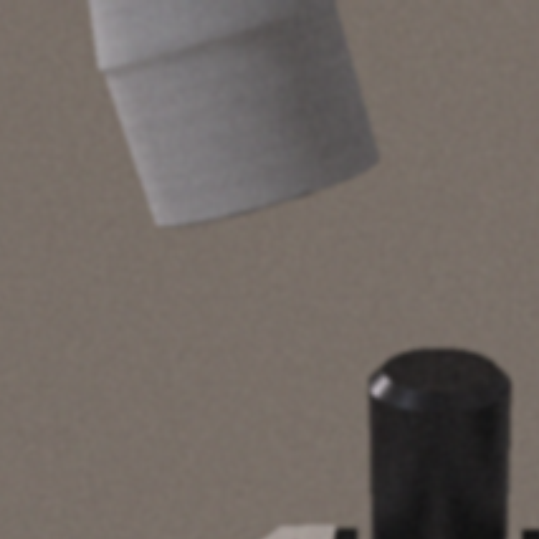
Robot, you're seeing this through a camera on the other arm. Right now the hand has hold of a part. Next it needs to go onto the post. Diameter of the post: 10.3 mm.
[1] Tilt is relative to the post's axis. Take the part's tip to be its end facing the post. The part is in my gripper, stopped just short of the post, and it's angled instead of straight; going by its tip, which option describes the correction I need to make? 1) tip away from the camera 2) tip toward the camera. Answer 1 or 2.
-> 1

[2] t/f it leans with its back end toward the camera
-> false

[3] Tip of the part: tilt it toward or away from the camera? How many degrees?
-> Away, 10°

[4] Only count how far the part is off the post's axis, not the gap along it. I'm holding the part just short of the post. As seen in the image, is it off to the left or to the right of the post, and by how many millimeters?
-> To the left, 11.3 mm

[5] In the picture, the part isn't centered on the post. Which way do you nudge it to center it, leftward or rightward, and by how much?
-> Rightward, 11.3 mm

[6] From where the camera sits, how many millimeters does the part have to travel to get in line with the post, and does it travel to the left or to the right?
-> 11.3 mm, to the right

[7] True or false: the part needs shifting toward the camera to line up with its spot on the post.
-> False

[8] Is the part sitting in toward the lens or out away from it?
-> in

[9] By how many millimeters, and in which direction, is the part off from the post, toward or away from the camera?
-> 2.7 mm toward the camera

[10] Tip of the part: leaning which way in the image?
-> Right
